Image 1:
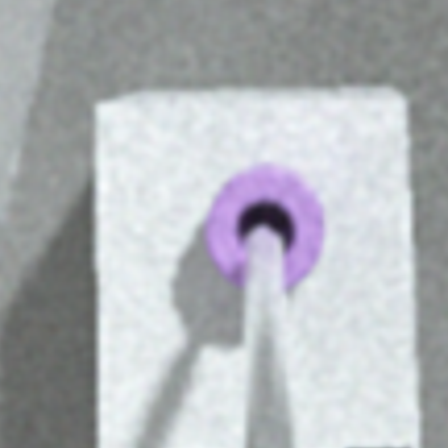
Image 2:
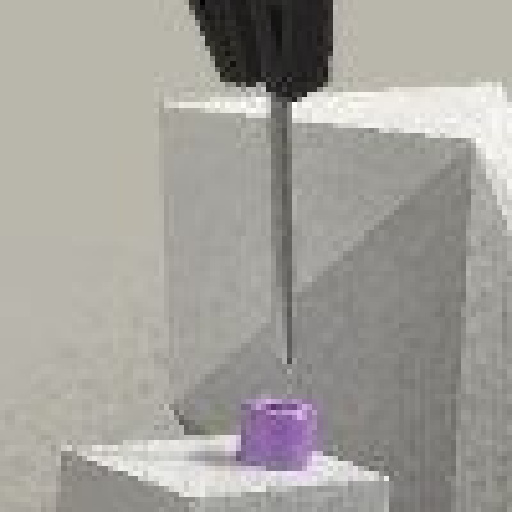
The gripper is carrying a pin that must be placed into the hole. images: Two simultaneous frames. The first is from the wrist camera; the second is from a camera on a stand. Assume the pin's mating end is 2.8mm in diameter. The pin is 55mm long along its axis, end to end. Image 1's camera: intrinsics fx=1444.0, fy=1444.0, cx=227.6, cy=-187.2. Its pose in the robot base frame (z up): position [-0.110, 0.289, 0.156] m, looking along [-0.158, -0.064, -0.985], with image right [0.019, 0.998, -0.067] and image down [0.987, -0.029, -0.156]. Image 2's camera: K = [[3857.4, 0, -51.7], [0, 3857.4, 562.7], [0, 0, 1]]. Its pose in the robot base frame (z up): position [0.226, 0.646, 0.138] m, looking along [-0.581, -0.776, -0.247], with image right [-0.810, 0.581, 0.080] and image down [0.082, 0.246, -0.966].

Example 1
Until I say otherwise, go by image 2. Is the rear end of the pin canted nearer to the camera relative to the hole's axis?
yes
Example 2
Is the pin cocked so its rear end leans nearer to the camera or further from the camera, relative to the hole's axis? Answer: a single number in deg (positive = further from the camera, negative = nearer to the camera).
-10
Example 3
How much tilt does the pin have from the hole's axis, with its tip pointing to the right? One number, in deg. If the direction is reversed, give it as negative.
+7
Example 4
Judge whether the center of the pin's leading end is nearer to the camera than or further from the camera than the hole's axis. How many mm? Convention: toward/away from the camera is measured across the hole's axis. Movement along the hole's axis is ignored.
further, 0.5 mm
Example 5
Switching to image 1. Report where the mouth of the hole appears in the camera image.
(264,232)
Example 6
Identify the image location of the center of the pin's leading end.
(262,229)
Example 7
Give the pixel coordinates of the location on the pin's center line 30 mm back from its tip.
(268,410)
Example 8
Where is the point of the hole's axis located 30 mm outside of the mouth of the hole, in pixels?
(242,299)
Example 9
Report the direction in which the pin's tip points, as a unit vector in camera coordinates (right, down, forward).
[0.01, -0.05, 1.00]
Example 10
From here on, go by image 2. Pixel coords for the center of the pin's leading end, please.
(286,374)
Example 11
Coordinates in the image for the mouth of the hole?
(278,405)
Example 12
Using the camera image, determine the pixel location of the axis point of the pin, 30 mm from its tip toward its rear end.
(281,149)
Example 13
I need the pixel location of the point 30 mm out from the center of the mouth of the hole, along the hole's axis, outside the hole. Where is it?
(303,172)
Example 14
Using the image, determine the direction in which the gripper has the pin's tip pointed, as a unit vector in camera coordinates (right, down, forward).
[0.06, 0.92, 0.40]
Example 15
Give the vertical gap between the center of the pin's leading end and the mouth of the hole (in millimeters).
4.0 mm
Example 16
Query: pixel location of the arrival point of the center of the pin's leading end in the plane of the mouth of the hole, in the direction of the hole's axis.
(283,405)
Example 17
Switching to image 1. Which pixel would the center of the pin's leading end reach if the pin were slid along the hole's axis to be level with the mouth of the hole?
(264,223)
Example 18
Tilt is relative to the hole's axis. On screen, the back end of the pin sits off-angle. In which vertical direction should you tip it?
Up
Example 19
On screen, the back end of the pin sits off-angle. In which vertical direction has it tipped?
Down
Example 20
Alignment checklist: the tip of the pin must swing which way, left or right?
right
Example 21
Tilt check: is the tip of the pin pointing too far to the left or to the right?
left
